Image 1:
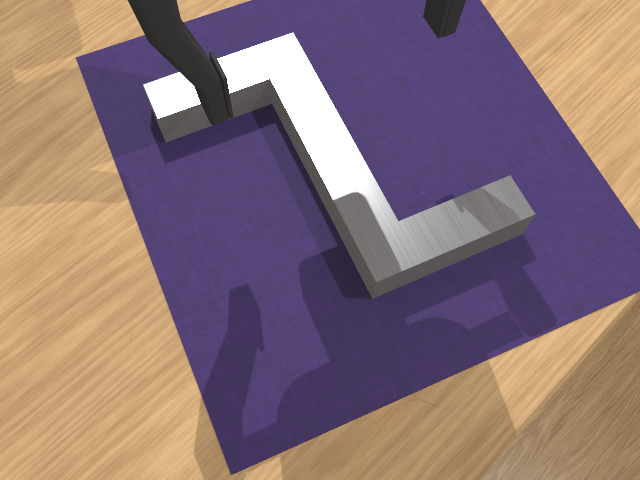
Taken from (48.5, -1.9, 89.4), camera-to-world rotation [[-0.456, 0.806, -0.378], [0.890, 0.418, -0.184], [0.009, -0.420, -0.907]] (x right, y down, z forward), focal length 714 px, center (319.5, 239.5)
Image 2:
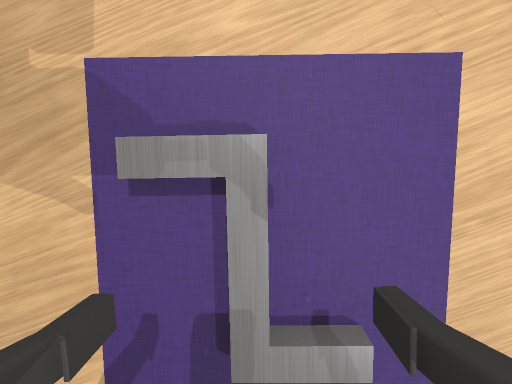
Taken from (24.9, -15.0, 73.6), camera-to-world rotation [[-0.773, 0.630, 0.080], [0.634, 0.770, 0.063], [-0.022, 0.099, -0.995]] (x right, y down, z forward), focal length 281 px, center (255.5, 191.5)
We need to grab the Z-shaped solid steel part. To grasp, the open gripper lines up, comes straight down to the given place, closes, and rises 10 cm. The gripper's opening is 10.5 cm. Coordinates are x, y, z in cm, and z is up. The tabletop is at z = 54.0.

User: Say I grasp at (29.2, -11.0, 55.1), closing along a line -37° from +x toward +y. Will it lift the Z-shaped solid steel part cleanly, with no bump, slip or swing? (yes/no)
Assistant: yes
